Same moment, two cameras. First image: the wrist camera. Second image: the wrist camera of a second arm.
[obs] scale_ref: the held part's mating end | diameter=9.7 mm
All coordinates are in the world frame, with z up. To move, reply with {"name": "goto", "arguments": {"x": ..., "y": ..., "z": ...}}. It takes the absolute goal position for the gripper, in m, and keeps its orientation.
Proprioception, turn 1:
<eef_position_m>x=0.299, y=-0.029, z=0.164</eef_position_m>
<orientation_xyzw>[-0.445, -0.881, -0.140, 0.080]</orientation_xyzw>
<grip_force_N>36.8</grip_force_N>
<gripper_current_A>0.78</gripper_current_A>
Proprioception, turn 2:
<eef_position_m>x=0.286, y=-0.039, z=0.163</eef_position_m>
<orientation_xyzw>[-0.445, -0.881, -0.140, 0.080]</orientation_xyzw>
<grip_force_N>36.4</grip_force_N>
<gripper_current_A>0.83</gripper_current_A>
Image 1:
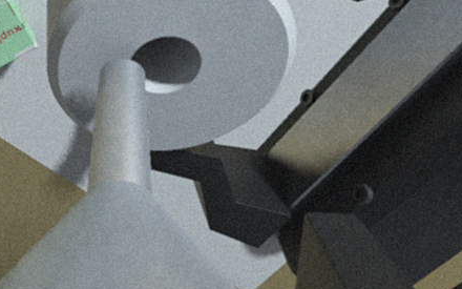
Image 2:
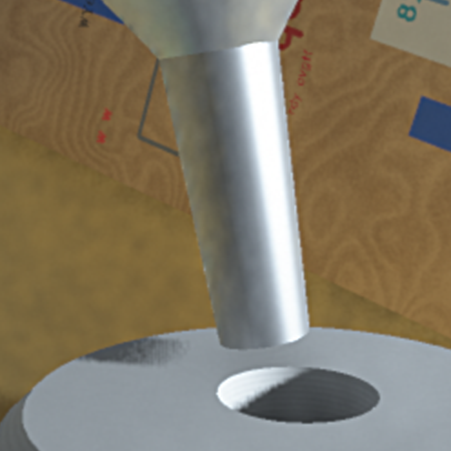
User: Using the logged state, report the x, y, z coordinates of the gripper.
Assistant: x=0.286, y=-0.039, z=0.163
